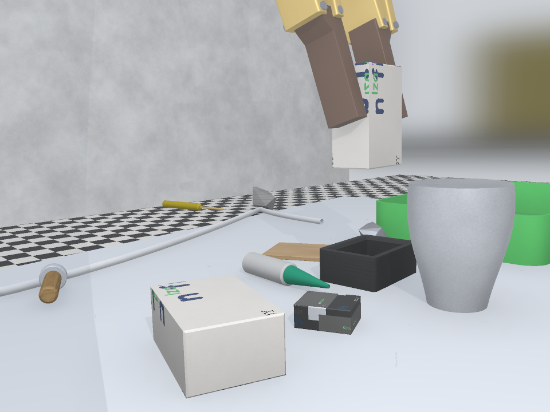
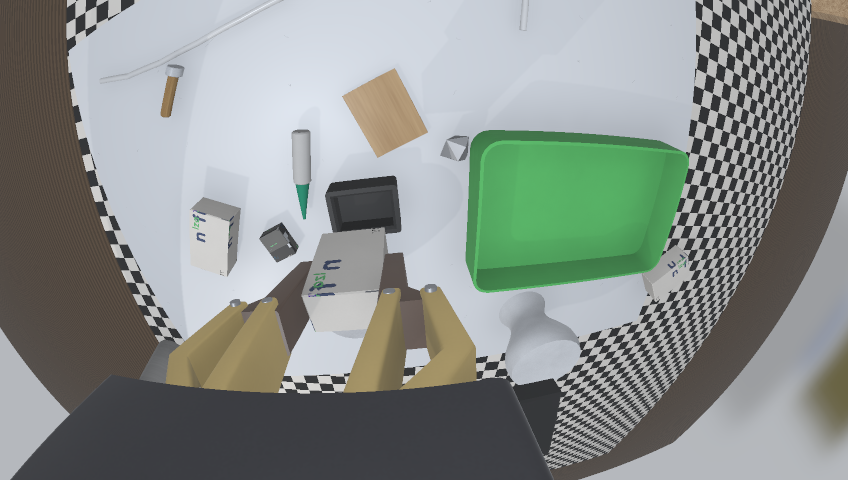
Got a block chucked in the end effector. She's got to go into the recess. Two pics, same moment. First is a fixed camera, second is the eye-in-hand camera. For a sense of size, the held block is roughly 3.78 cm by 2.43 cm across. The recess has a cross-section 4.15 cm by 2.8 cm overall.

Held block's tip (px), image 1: (367, 166)
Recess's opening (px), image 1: (369, 245)
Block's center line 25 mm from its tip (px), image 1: (367, 124)
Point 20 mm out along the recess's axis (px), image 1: (369, 212)
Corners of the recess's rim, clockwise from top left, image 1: (330, 248), (366, 236), (406, 241), (371, 254)
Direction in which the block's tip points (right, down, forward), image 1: [0.03, 0.99, 0.15]
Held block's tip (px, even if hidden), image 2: (356, 247)
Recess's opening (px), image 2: (363, 212)
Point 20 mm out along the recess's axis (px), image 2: (361, 225)
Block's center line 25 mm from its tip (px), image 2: (352, 271)
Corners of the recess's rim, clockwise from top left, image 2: (332, 198), (389, 192), (393, 226), (339, 232)
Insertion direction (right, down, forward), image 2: [-0.09, -0.51, 0.85]
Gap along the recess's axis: 47.9 mm
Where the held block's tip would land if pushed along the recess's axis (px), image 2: (362, 212)
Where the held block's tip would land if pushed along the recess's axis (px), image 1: (367, 245)

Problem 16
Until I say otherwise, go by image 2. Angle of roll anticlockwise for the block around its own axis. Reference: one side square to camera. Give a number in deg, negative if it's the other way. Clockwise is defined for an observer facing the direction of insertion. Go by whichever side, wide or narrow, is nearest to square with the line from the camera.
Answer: 18

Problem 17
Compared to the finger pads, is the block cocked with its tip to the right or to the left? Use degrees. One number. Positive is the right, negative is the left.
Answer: 0

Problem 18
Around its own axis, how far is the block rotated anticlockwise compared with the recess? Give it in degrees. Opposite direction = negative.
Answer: 0
